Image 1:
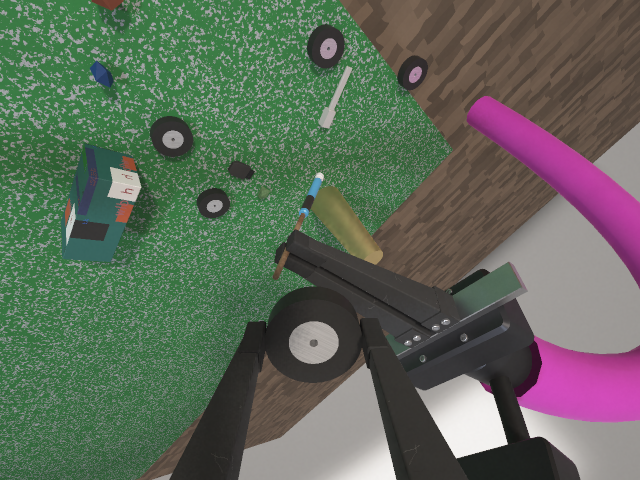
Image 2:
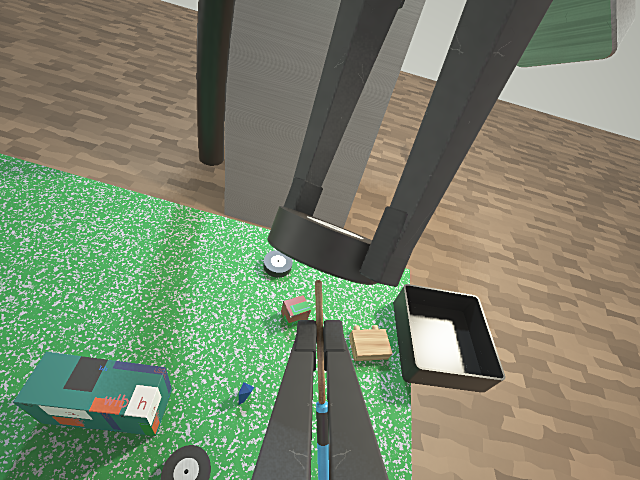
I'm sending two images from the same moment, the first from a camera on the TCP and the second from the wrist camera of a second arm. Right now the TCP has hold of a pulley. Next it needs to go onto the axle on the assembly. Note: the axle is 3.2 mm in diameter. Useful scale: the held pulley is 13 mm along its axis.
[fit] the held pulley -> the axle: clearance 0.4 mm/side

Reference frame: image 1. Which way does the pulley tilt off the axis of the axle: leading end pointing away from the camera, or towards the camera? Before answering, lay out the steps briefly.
Leading end at (313, 326)
10 mm back along its center line: (313, 338)
If it were straight, that would be at (308, 343)
The difference has a component of 4.9 px towards the camera
At about 1.31 px/mm, that's 4.9 / 1.31 = 3.7 mm
Its tail end leans asin(3.7 / 10) = 22° that way, so its leading end points away from the camera
Answer: away
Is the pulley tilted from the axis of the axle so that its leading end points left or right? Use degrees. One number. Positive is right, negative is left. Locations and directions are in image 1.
-7
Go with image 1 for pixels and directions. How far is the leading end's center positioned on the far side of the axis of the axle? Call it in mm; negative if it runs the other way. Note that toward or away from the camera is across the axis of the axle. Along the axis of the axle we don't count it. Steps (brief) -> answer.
Image 1: leading end at (313, 326), axle at (274, 278)
Image 2: leading end at (322, 260), axle at (318, 280)
Let g be the gap along the axis, d the offset away from image 1's camera, and s the offset to the right in image 1
s ≈ 25.5 mm
In image 1 it looks 13.7 mm out along the axis: 0.74 g + 0.67 d - 0.07 s = 13.7
In image 2 it looks 7.1 mm out along the axis: 0.97 g - 0.08 d - 0.23 s = 7.1
Solving: g = 14.0 mm, d = 7.7 mm
Answer: 7.7
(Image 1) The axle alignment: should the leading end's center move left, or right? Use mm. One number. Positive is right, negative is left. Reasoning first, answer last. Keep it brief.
Leading end at (313, 326), axle at (274, 278)
Gap along the axis ≈ 14.0 mm
Pushed straight on, it lands at (319, 304)
Its miss has a component of 50.4 px right
Scale that way ≈ 1.98 px/mm
Offset = 50.4 / 1.98 = 25.5 mm
Answer: -25.5
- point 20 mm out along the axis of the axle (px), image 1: (261, 308)
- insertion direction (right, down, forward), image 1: [0.20, -0.60, 0.78]
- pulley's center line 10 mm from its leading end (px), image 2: (332, 235)
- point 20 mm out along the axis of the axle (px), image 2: (316, 236)
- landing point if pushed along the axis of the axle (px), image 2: (323, 297)
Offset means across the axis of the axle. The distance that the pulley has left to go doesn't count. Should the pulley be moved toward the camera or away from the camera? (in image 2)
away from the camera
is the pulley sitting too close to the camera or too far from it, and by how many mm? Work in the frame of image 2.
too close to the camera, 26.6 mm
